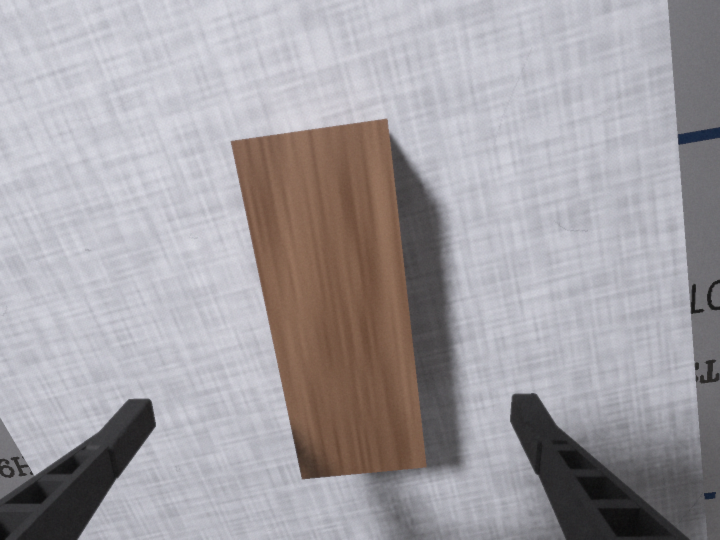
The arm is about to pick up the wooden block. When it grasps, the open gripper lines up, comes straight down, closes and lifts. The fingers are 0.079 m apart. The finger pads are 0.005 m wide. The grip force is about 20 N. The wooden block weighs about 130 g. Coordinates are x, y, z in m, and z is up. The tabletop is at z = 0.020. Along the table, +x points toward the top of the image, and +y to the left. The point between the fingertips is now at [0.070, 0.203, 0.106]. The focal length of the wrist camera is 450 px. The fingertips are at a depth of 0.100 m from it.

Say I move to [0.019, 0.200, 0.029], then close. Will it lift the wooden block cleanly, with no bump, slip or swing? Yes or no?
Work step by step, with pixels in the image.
Open fingertips: [262, 408] and [451, 405]
Their height above the table: 0.009 m
Way in: clear.
The fingers overlap it by 0.034 m from their tips.
Width at the pads: 0.043 m
Once gripped, the pads press on it head-on.
Weight: about 130 g
Center of mass: [343, 297], 0.055 m horizontally from the middle of where it's gripped
The pads can hold that.
Answer: Yes
